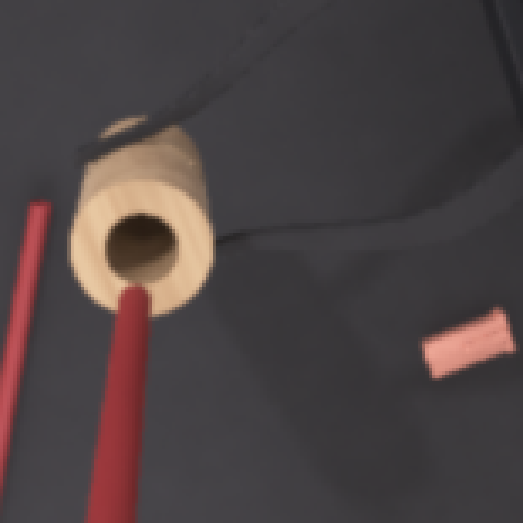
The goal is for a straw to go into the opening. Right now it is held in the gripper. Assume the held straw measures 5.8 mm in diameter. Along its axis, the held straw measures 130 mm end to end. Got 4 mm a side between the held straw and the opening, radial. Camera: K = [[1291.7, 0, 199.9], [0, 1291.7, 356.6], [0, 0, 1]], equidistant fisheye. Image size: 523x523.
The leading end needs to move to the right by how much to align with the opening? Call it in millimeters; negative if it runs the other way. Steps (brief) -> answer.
Leading end at (135, 300), opening at (141, 249)
Gap along the axis ≈ 12.3 mm
Pushed straight in, it lands at (136, 277)
Its miss has a component of 3.7 px to the left
Scale that way ≈ 5.44 px/mm
Offset = 3.7 / 5.44 = 0.7 mm
Final answer: 0.7
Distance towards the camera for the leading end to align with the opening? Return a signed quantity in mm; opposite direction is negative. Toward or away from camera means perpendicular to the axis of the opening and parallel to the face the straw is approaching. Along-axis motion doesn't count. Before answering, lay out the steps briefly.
Leading end at (135, 300), opening at (141, 249)
Gap along the axis ≈ 12.3 mm
Pushed straight in, it lands at (136, 277)
Its miss has a component of 28.8 px further from the camera
Scale that way ≈ 5.17 px/mm
Offset = 28.8 / 5.17 = 5.6 mm
Final answer: 5.6
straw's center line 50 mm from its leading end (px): (122, 414)
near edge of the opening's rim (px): (143, 213)
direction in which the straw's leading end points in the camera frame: [-0.01, -0.36, 0.93]
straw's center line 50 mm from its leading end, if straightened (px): (129, 420)
